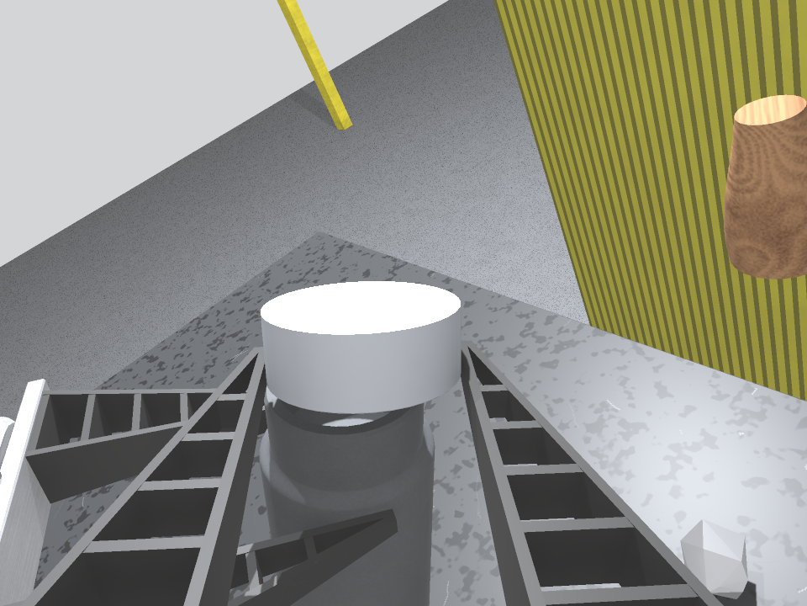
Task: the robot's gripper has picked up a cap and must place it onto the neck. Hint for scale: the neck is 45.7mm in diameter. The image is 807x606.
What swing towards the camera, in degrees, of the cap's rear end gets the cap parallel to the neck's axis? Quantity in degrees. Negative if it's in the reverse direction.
15
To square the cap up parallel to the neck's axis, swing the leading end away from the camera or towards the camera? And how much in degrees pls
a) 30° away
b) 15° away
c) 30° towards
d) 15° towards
b
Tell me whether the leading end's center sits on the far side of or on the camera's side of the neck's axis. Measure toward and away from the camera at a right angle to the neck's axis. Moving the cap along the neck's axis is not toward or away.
Camera's side
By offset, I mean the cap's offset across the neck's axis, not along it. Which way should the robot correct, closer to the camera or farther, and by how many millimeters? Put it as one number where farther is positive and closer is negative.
+8 mm
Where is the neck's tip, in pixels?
[344, 382]
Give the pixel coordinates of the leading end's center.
[364, 373]
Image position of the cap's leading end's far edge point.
[361, 342]
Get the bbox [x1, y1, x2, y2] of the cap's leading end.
[266, 342, 461, 414]
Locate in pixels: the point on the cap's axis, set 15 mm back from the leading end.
[362, 319]
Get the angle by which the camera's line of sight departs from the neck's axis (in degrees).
53°
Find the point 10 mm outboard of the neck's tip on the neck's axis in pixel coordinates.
[342, 353]
